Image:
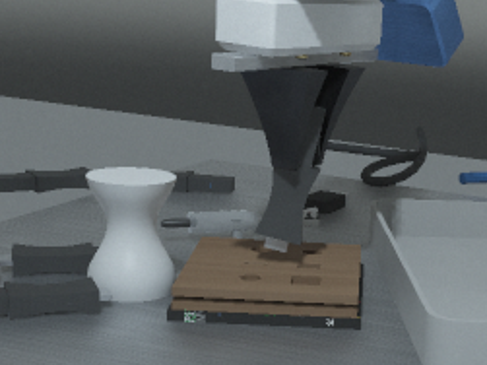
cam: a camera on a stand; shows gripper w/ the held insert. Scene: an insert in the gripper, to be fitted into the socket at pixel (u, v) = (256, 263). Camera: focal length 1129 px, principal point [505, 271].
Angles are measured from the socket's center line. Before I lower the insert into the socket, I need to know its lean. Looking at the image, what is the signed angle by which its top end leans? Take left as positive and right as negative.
-12°

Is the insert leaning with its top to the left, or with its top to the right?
Top to the right

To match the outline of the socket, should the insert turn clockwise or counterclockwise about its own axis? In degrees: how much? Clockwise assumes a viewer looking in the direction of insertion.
Hard to tell from this view: somewhere between 11° clockwise and 29° counterclockwise. I'd look again from closer, or from another side.

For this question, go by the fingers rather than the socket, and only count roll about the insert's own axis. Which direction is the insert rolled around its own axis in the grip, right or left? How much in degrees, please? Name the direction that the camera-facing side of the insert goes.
Hard to tell from this view: probably between 1° left and 40° right. I'd look again from closer, or from another side.
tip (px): [275, 249]
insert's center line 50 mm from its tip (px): [302, 142]
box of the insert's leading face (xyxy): [264, 246, 285, 252]
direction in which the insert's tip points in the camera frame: [-0.28, 0.94, 0.19]
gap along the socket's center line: 6.8 mm
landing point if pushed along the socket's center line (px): [274, 263]
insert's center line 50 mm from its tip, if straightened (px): [278, 139]
